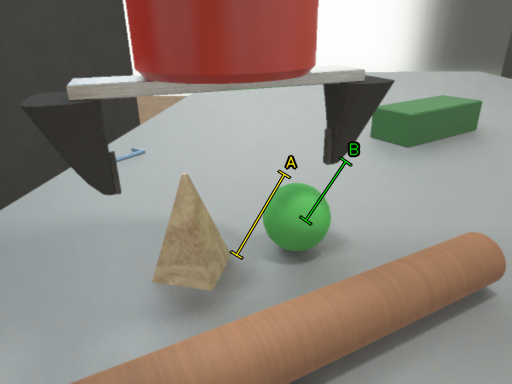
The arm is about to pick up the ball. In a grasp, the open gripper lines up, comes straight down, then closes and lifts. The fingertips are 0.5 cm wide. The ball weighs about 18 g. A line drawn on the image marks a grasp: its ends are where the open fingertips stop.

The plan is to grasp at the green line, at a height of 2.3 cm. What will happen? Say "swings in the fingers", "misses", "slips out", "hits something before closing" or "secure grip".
hits something before closing
